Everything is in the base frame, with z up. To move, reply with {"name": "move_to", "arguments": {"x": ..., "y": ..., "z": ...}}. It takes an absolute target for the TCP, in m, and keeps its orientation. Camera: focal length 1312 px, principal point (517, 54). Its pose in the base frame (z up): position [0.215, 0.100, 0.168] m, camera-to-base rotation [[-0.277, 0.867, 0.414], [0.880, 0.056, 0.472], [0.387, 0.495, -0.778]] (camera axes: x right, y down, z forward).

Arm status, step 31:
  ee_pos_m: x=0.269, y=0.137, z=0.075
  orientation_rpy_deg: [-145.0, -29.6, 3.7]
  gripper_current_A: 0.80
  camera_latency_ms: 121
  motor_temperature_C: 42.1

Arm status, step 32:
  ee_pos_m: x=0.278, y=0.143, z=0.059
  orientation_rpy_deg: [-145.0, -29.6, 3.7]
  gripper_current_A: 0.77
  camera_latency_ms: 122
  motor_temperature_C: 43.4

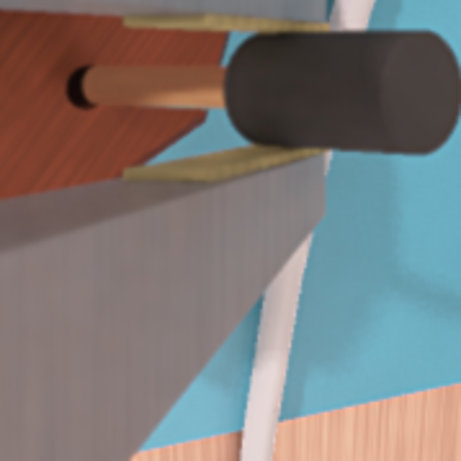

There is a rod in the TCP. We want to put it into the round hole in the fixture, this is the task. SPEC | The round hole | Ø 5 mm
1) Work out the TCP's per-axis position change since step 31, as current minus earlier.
x=0.009, y=0.006, z=-0.016
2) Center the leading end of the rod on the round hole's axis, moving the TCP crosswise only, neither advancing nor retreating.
{"name": "move_to", "arguments": {"x": 0.279, "y": 0.143, "z": 0.059}}
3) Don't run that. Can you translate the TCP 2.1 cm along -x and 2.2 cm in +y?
{"name": "move_to", "arguments": {"x": 0.257, "y": 0.165, "z": 0.059}}
